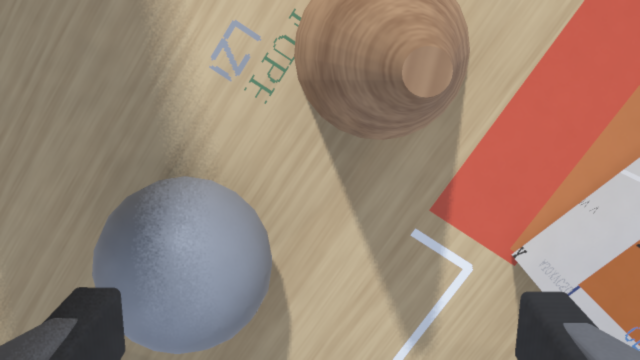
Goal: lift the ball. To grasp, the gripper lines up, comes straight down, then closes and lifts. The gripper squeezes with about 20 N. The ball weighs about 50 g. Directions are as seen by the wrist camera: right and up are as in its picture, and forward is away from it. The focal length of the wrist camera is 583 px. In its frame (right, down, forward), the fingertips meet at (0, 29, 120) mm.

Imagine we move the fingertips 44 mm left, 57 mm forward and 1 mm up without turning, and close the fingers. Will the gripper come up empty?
No

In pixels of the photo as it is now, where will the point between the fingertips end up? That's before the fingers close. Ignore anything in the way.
(175, 274)

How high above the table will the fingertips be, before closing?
33 mm

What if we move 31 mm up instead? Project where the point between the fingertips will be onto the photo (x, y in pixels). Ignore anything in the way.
(320, 172)
